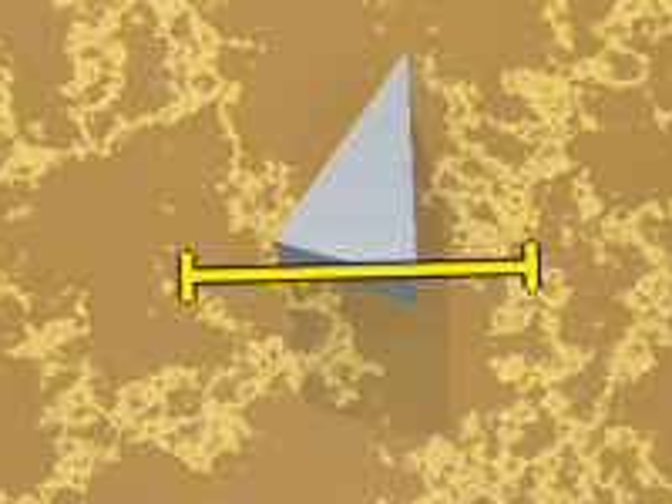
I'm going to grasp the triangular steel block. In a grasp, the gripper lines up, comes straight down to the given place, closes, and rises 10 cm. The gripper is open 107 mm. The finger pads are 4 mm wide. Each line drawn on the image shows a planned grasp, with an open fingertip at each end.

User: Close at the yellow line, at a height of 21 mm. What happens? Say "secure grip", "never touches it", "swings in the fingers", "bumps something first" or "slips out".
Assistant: slips out
